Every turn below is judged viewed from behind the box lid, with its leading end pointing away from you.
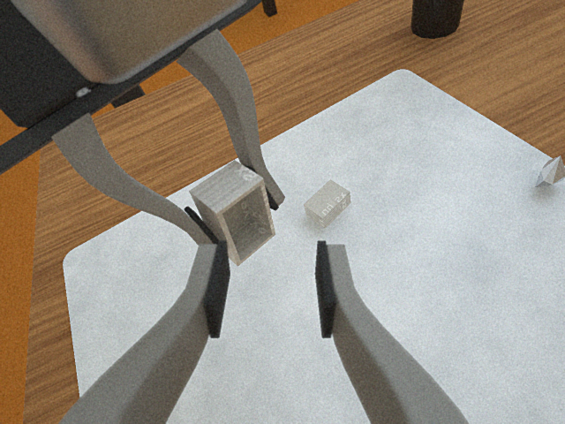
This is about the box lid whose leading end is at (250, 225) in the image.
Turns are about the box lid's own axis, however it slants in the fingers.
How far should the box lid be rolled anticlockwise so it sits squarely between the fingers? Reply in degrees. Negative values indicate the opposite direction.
-8.7
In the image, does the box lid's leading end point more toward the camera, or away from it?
Toward
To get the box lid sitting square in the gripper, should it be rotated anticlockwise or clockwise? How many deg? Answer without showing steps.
Clockwise, 8.7°
